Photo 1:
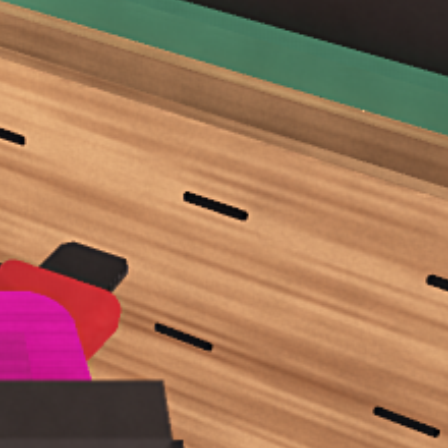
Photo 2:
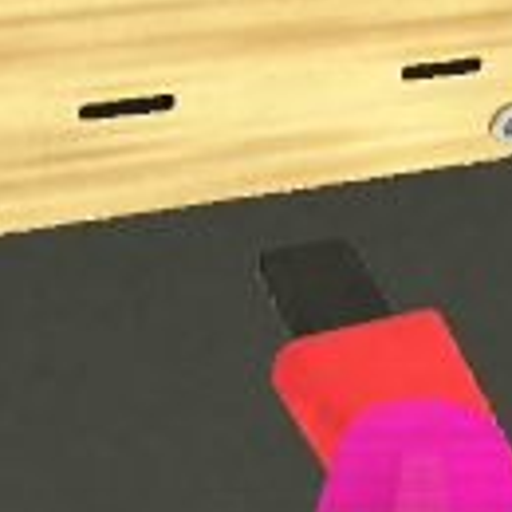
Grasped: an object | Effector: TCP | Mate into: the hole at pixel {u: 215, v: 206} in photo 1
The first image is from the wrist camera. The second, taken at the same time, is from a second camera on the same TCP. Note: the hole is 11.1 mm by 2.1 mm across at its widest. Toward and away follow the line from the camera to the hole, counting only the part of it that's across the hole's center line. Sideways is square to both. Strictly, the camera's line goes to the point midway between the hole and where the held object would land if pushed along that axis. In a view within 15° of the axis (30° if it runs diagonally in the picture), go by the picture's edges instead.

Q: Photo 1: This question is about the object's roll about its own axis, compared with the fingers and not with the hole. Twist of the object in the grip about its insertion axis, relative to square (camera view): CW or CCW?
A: CW
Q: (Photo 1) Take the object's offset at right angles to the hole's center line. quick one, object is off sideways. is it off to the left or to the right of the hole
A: to the left
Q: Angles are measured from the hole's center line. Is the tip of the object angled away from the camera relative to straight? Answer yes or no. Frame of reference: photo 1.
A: yes
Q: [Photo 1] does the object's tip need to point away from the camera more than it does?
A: no
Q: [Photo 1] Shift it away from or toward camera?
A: Away
